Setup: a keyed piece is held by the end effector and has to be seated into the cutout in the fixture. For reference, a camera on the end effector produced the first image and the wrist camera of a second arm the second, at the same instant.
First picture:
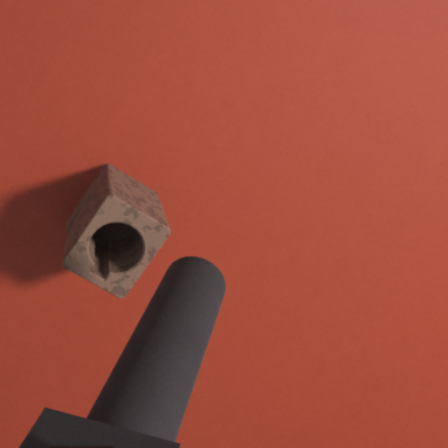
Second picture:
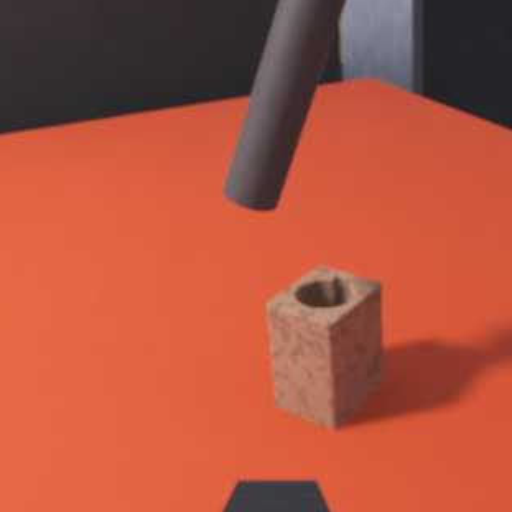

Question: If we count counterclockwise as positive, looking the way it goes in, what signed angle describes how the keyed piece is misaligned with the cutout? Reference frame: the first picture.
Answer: 32°

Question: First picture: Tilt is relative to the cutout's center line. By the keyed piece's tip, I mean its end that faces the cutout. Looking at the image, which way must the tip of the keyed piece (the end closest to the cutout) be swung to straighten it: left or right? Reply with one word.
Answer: left

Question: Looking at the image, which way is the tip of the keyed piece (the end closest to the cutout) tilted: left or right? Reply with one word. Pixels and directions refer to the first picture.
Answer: right

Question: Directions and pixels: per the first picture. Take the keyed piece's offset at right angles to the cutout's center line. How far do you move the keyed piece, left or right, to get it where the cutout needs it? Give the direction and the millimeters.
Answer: 21 mm left

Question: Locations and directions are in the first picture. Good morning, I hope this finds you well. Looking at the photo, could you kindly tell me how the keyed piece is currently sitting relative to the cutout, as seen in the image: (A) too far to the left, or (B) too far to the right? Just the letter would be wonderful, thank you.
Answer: B
